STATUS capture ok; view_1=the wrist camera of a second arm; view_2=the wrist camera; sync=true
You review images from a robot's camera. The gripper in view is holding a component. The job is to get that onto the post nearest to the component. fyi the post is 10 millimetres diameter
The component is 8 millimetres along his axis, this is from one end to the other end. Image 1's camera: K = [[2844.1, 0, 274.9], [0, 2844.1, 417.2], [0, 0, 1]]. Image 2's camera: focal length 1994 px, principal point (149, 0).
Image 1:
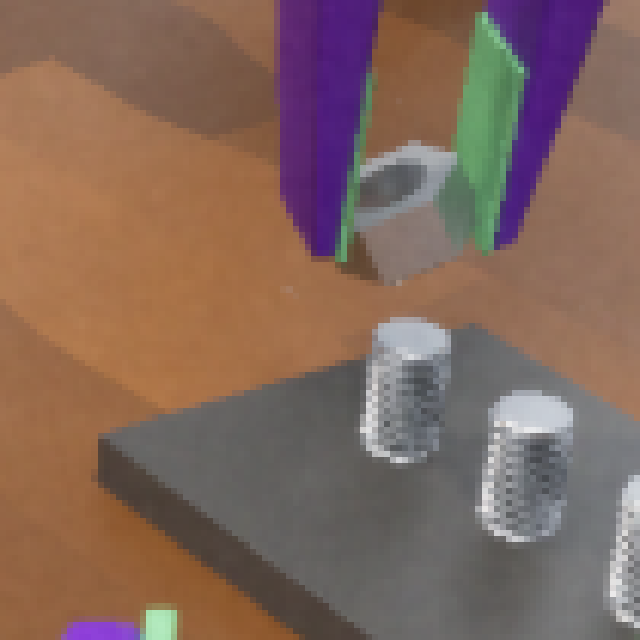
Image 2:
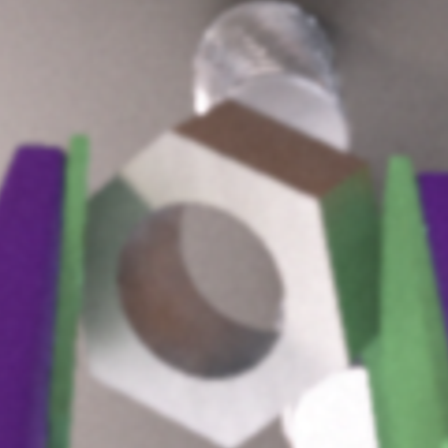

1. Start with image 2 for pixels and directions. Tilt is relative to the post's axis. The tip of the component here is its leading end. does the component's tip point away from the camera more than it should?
yes
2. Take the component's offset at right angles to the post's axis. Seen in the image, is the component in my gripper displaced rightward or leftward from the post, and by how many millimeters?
Leftward, 1.9 mm
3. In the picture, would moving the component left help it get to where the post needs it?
No
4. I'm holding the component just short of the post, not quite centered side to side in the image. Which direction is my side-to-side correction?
Rightward.
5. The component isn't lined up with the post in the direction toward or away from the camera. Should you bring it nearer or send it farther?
Nearer
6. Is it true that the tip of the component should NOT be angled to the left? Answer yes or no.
no
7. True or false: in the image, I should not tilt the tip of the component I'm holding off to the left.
False
